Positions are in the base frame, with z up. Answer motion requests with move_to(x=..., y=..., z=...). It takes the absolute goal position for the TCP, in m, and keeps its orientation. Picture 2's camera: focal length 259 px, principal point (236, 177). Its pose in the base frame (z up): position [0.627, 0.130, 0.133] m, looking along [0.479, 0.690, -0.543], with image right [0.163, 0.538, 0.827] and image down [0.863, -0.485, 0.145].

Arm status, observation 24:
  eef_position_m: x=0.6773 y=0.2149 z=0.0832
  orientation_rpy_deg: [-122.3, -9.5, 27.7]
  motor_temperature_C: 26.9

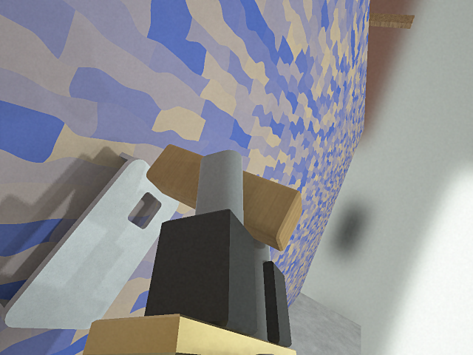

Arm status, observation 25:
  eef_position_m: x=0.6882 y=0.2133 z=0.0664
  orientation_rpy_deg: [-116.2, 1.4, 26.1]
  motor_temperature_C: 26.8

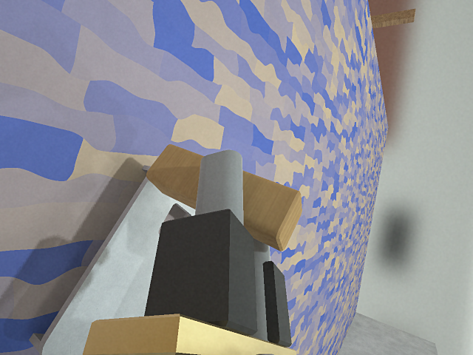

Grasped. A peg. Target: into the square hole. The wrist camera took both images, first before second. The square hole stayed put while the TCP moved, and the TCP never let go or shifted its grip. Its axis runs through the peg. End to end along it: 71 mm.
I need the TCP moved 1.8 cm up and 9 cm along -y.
move_to(x=0.6882, y=0.1233, z=0.0844)
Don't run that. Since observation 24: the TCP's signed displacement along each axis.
x=0.0109 y=-0.0016 z=-0.0168
